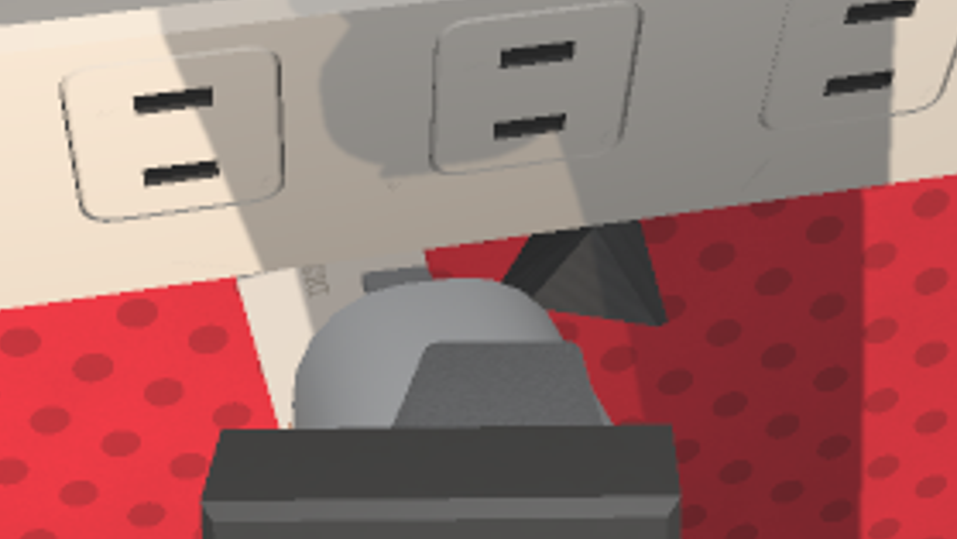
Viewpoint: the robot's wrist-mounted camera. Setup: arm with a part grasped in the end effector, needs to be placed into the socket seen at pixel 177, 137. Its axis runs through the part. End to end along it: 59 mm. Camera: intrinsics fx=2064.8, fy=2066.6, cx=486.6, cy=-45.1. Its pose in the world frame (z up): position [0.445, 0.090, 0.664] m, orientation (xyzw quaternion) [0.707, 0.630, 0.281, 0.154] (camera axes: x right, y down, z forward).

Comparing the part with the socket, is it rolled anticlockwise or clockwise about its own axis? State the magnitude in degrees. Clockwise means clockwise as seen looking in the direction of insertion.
clockwise, 3 degrees
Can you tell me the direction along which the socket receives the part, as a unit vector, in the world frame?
[-0.23, 0.01, -0.97]
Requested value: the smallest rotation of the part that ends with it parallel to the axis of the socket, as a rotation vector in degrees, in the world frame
[4, 33, 0]
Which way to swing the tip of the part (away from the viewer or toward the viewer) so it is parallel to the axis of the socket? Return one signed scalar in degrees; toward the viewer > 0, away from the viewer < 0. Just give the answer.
33
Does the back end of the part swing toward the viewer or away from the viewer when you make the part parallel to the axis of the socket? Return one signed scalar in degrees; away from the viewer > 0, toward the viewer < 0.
33
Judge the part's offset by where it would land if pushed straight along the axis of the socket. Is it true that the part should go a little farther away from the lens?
No
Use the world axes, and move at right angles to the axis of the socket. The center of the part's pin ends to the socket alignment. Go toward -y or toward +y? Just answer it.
-y
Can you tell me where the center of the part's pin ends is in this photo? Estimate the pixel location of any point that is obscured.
[396, 333]
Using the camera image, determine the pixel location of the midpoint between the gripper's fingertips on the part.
[507, 530]
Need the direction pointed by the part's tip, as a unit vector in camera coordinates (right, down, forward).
[-0.22, -0.26, 0.94]
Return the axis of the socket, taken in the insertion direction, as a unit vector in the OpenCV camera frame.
[-0.20, -0.74, 0.64]
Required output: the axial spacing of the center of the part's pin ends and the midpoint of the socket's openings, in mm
25.8 mm
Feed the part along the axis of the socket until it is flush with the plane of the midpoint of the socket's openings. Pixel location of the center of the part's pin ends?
[355, 124]
